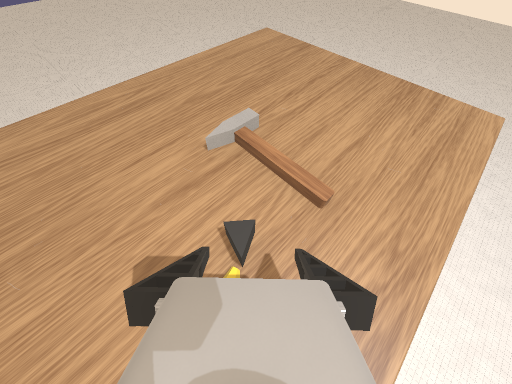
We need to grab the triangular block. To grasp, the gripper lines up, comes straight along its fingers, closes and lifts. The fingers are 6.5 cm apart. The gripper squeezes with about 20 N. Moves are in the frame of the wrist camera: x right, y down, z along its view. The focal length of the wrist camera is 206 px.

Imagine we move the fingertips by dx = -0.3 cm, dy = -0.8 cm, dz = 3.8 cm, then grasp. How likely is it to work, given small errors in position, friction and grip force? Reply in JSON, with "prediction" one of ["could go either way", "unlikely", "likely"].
{"prediction": "could go either way"}

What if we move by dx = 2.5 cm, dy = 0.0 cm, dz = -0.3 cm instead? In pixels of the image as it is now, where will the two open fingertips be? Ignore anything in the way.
[242, 252] and [328, 254]

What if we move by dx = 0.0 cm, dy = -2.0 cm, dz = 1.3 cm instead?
[213, 222] and [291, 224]

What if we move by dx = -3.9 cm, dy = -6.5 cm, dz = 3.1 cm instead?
[174, 170] and [245, 172]

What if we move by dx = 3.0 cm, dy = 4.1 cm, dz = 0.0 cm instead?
[248, 305] and [333, 307]
